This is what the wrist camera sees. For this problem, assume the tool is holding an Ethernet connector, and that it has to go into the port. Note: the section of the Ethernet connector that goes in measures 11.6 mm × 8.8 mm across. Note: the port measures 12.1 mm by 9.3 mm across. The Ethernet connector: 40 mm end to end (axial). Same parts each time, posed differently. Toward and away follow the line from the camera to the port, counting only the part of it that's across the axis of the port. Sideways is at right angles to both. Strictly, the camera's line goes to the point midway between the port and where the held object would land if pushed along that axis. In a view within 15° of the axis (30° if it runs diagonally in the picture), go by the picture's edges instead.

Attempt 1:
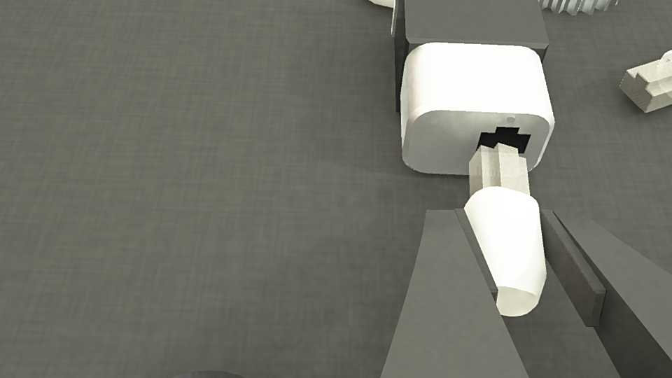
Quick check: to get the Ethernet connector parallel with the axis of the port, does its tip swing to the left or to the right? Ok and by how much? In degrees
left, 3°
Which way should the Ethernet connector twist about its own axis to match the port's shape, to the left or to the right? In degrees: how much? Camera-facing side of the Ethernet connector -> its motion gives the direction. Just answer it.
left, 15°
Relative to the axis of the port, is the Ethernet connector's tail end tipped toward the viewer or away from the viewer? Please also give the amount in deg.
toward, 4°
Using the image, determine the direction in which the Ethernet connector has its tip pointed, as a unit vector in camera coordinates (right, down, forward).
[0.12, -0.74, 0.66]

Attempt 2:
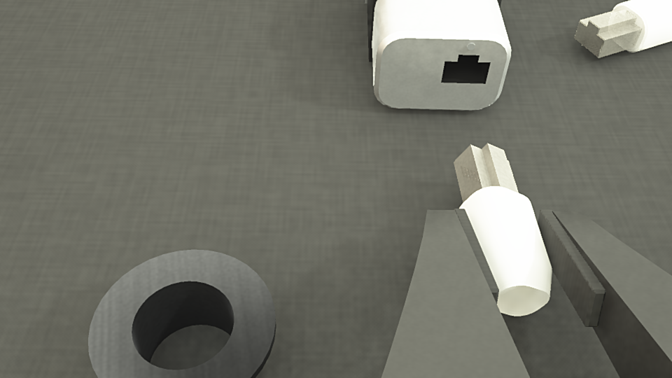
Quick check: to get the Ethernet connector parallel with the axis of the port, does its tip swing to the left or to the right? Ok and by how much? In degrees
right, 3°
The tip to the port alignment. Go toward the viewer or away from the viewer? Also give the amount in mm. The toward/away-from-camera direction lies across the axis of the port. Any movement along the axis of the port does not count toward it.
toward, 4.4 mm
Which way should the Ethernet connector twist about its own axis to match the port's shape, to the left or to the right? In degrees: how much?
left, 29°
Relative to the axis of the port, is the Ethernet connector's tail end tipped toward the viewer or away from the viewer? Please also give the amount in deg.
away, 1°
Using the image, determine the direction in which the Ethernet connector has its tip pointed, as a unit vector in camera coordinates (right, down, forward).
[-0.04, -0.73, 0.68]

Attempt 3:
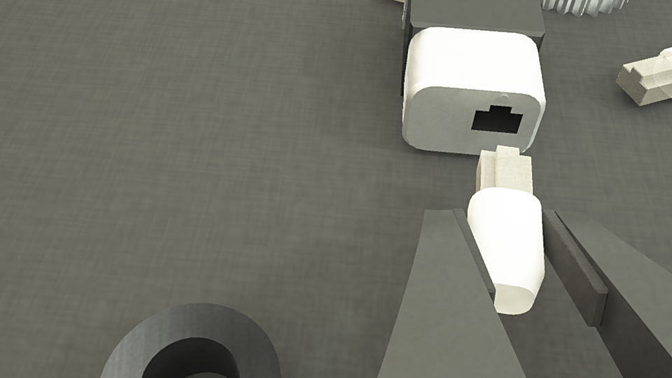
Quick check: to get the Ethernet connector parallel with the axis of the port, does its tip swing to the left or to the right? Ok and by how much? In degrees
left, 3°
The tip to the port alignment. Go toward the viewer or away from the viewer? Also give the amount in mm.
away, 2.1 mm
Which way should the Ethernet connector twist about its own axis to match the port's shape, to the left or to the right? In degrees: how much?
0°
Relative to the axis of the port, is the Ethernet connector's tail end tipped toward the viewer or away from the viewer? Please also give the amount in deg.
toward, 4°
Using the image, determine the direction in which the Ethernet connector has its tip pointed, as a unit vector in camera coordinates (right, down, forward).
[0.18, -0.71, 0.68]

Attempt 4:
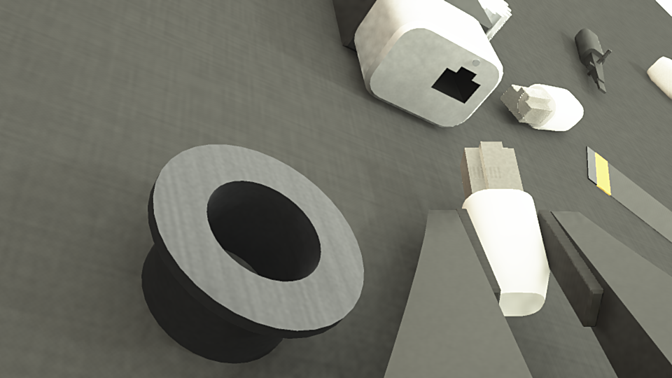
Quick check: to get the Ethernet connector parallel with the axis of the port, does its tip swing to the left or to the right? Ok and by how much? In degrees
left, 9°
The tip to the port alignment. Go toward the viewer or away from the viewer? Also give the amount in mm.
away, 0.1 mm
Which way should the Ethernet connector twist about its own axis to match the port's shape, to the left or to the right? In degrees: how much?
right, 31°
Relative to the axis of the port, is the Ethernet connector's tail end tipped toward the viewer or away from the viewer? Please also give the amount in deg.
away, 5°
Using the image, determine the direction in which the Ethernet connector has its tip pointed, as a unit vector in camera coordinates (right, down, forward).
[0.00, -0.78, 0.63]

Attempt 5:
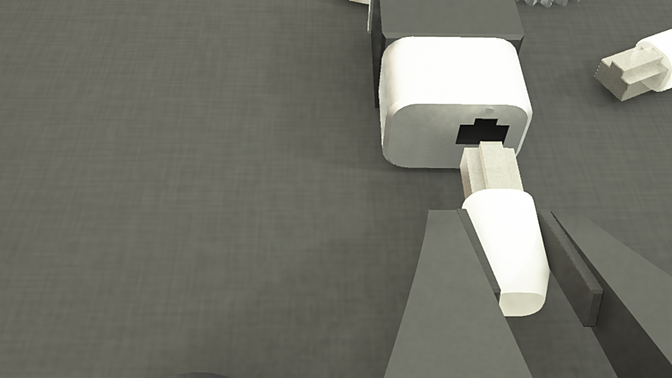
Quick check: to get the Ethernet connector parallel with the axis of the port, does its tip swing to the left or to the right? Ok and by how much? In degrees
0°
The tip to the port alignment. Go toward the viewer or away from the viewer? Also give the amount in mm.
0.0 mm
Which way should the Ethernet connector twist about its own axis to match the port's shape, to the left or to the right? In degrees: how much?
0°
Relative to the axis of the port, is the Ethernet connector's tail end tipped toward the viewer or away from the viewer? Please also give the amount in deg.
0°
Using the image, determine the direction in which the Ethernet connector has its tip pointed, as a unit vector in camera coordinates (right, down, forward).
[0.00, -0.78, 0.63]

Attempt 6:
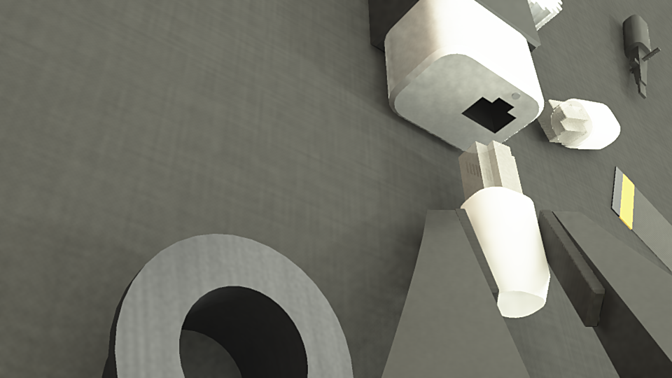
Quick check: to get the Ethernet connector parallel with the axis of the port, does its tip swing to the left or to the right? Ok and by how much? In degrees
0°
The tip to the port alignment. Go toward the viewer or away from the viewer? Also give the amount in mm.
toward, 2.8 mm
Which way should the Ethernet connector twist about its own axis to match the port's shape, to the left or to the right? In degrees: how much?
right, 8°
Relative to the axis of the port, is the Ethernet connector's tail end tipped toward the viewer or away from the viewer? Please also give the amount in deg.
0°
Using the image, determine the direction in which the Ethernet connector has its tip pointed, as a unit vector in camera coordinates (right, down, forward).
[0.00, -0.78, 0.63]
